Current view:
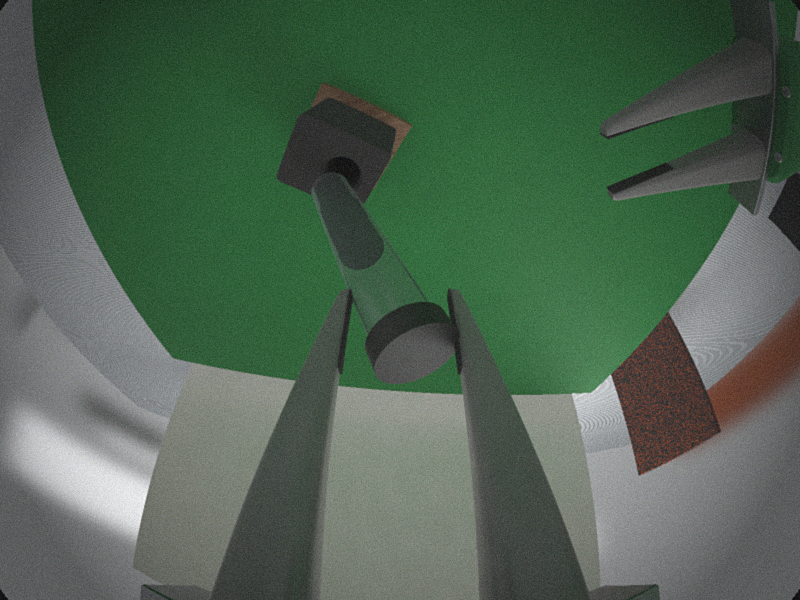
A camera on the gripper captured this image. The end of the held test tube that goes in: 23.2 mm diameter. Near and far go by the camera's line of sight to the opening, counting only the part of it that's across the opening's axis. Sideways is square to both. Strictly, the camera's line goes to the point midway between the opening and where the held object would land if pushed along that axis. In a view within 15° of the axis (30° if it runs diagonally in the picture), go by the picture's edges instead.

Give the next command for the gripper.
Swing the held test tube's rear end 19.8° to the left and 14.8° further from the camera, pivoting on its tip. Shift the held test tube 1.9 mm to the right and 5.6 mm nearer to the camera. Then slide it straight in.
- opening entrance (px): (341, 175)
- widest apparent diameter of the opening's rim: 38 px
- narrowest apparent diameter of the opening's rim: 34 px
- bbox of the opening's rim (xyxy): [322, 157, 359, 191]
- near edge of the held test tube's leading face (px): (336, 174)
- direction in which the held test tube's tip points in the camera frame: [-0.37, -0.65, 0.66]
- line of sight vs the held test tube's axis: 24.3°
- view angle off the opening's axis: 26.3°
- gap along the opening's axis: 13.4 mm
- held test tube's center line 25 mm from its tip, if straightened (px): (319, 209)
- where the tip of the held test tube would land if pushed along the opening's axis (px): (334, 180)
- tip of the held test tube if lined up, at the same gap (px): (336, 183)
